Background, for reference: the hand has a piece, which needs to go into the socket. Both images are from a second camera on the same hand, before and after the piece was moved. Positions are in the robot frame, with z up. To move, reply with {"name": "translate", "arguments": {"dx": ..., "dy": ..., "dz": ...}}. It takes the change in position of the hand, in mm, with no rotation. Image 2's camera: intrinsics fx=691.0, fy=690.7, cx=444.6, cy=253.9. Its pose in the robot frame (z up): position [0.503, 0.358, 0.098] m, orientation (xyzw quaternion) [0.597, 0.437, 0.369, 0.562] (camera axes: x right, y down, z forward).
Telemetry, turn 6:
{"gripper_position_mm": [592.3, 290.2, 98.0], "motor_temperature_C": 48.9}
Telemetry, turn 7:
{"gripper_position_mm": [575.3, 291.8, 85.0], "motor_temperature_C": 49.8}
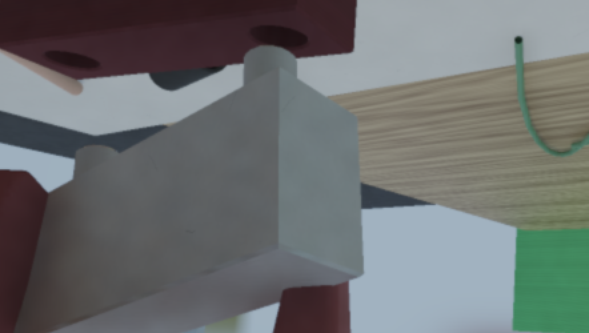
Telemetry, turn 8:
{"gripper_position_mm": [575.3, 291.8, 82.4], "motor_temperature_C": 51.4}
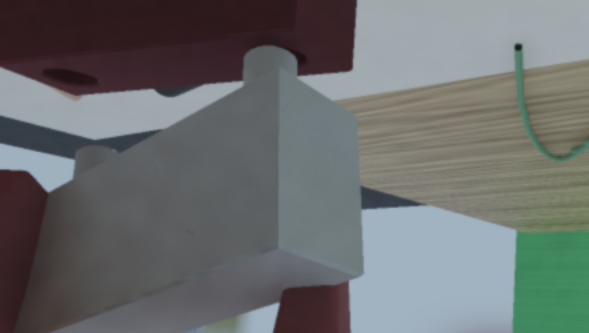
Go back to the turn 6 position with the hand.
{"name": "translate", "arguments": {"dx": 17.0, "dy": -1.6, "dz": 15.6}}

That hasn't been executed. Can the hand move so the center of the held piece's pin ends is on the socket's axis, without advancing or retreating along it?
{"name": "translate", "arguments": {"dx": -0.1, "dy": -2.3, "dz": 0.0}}

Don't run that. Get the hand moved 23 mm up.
{"name": "translate", "arguments": {"dx": 0.0, "dy": 0.0, "dz": 23.0}}

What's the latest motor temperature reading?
51.4 C
